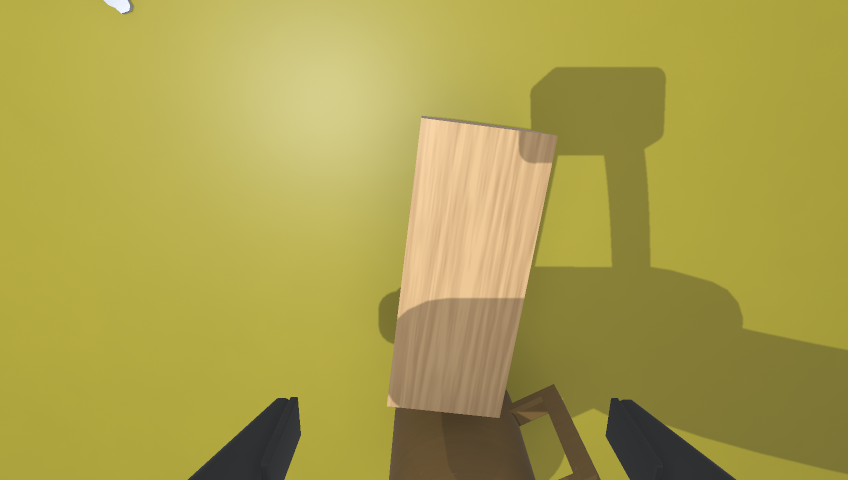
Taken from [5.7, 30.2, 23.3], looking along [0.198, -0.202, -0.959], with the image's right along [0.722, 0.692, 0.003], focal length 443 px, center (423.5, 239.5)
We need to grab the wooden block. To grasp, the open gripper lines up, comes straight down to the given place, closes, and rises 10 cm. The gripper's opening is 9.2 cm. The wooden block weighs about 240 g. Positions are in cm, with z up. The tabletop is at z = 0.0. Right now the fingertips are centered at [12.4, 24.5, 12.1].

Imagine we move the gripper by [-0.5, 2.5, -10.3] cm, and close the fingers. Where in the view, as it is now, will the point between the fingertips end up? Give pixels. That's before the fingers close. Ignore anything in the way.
[467, 245]

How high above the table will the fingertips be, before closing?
1.8 cm

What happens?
It's held firmly, and lifts cleanly.
